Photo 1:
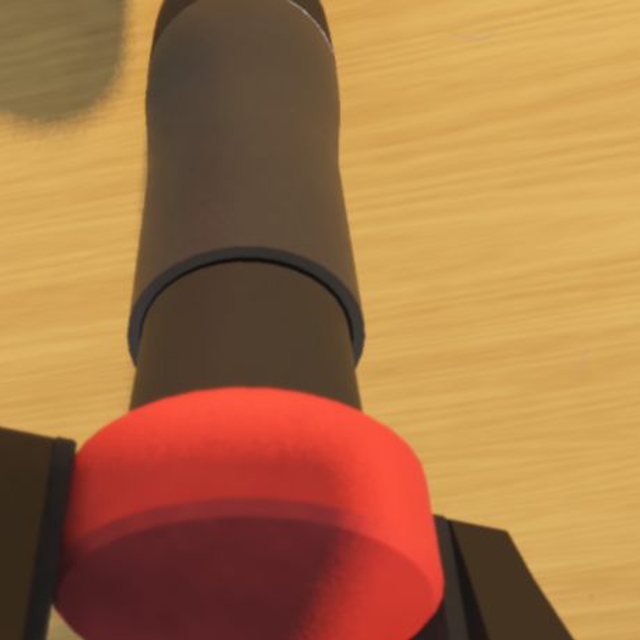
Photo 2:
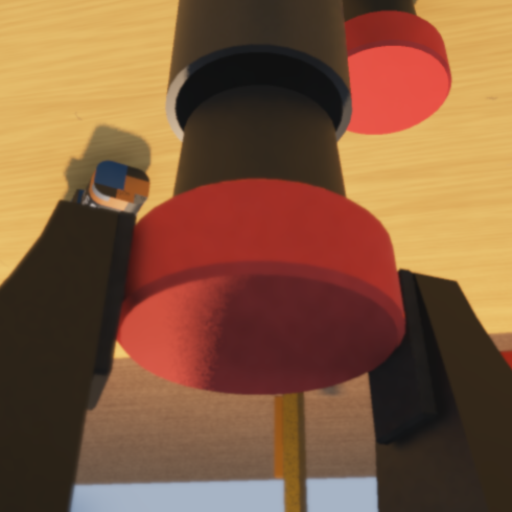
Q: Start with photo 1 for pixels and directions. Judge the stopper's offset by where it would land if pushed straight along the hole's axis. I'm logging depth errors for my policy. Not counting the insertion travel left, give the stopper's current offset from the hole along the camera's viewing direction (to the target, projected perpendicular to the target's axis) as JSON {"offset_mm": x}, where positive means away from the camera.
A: {"offset_mm": -3.2}
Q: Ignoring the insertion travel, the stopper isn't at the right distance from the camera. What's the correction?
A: Move it farther from the camera.
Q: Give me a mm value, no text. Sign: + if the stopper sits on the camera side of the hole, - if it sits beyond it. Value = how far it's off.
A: 3.2
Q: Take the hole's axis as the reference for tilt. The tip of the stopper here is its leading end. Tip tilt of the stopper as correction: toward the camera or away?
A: As correction, the tip should be tilted 4.3° away from the camera.
